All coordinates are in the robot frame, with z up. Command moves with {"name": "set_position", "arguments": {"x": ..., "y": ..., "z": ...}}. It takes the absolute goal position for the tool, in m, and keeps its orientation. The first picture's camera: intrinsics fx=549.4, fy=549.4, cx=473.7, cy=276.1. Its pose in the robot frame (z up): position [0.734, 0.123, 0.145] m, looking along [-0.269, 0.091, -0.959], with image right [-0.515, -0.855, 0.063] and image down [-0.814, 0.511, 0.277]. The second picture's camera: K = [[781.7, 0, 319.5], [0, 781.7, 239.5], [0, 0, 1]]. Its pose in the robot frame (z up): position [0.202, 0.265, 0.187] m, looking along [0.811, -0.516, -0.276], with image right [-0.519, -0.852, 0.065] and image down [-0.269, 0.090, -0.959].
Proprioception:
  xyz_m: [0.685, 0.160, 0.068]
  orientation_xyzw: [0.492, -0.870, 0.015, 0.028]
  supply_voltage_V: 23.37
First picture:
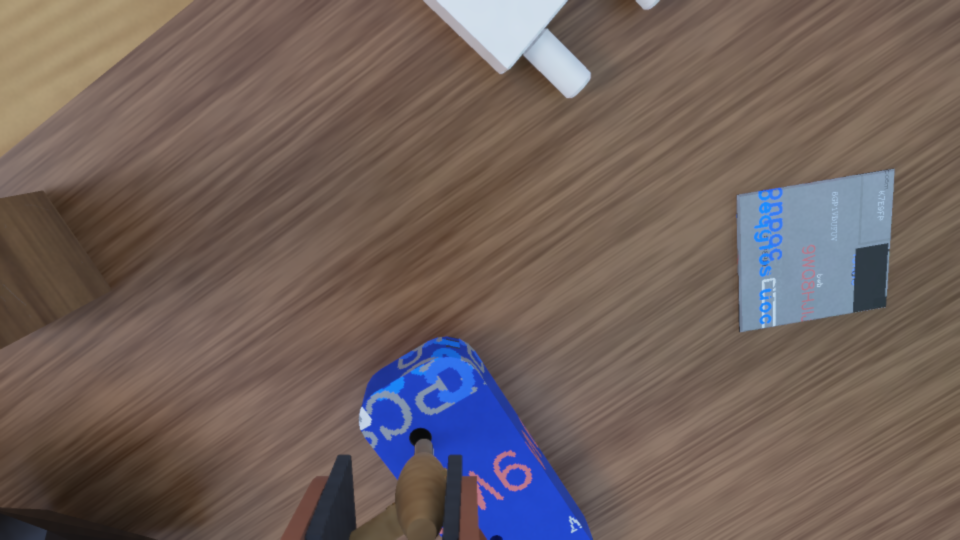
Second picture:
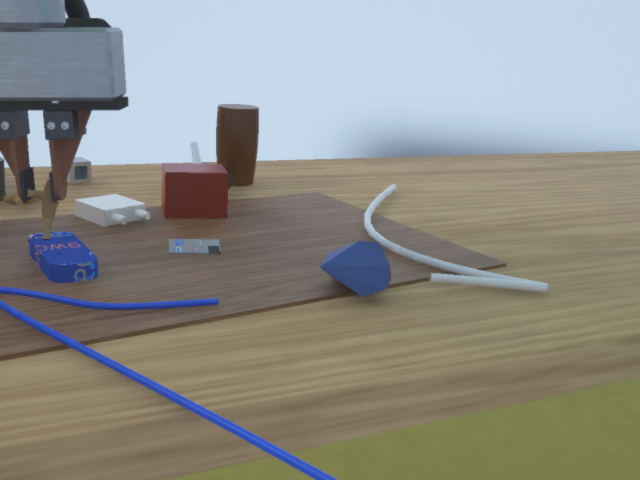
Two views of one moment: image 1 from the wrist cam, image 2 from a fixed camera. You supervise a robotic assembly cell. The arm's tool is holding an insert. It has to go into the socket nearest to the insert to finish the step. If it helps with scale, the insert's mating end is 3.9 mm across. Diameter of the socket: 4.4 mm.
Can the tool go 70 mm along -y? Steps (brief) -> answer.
Now at [0.685, 0.160, 0.068]
Move by [0.000, -0.070, 0.000]
x: 0.685 + 0.000 = 0.685
y: 0.160 - 0.070 = 0.090
z: 0.068 + 0.000 = 0.068
=> {"name": "set_position", "arguments": {"x": 0.685, "y": 0.090, "z": 0.068}}
